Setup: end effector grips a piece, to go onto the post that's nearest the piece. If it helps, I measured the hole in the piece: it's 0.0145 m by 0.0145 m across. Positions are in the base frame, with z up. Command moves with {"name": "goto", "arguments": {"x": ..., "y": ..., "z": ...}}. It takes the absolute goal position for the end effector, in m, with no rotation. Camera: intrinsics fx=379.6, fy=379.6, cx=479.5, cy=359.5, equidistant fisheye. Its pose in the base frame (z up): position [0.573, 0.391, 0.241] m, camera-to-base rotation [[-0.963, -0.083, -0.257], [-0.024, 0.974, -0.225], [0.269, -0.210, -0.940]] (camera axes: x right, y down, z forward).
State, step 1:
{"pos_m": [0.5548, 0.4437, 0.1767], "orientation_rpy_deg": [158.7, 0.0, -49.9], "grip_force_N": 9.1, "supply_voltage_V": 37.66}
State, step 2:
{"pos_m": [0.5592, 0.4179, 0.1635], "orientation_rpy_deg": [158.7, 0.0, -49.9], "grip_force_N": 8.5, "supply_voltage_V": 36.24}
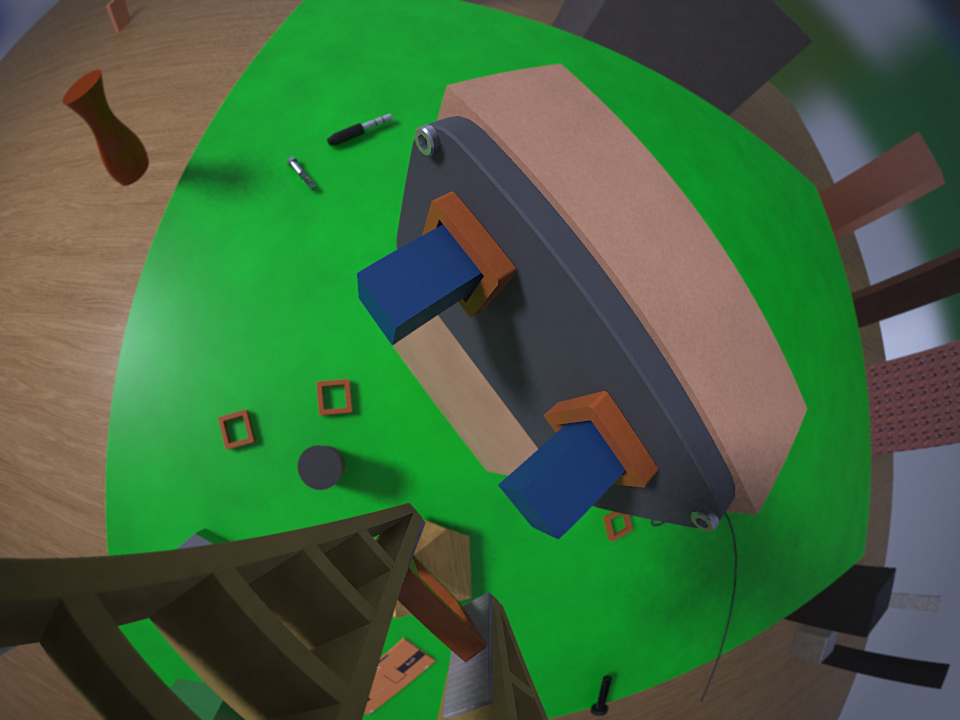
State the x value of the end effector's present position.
0.5592
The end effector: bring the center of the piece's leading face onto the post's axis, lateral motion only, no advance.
{"name": "goto", "arguments": {"x": 0.5597, "y": 0.4174, "z": 0.1631}}
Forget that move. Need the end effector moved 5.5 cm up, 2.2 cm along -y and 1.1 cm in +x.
{"name": "goto", "arguments": {"x": 0.5702, "y": 0.3959, "z": 0.2185}}
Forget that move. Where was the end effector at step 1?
[0.5548, 0.4437, 0.1767]
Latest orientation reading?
[158.7, 0.0, -49.9]
